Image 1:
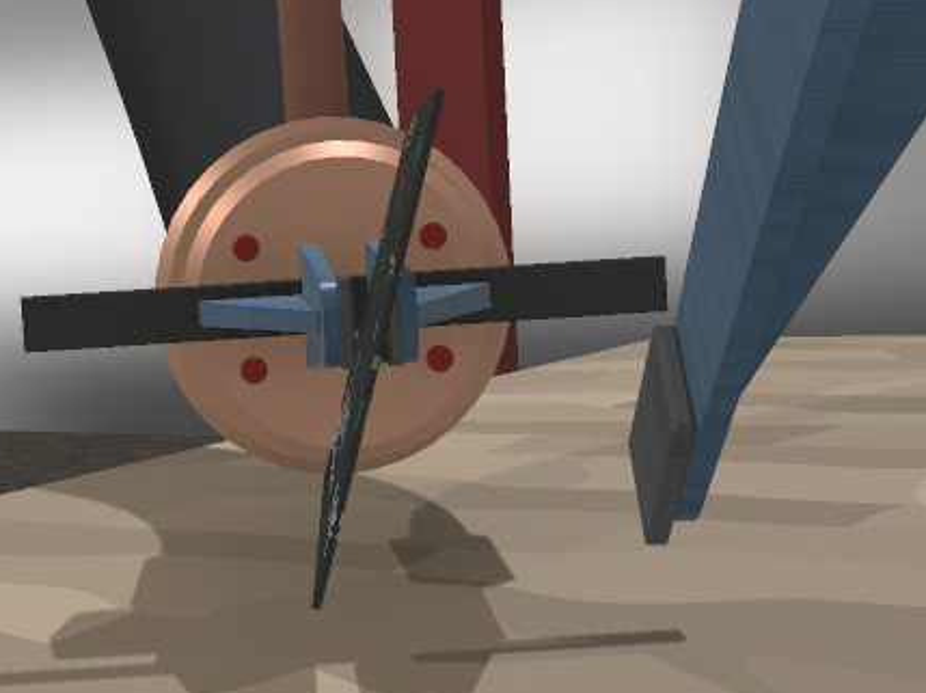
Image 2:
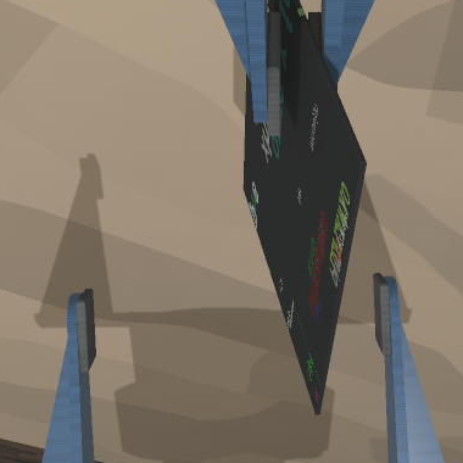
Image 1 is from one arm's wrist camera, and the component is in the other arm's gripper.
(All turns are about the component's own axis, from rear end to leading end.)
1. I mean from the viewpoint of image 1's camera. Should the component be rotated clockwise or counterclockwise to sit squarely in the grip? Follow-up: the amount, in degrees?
Counterclockwise, 17°

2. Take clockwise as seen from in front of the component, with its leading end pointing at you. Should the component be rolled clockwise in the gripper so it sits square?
No

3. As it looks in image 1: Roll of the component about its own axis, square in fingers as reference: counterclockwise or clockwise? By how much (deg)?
Clockwise, 17°

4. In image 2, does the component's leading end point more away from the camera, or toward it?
Away
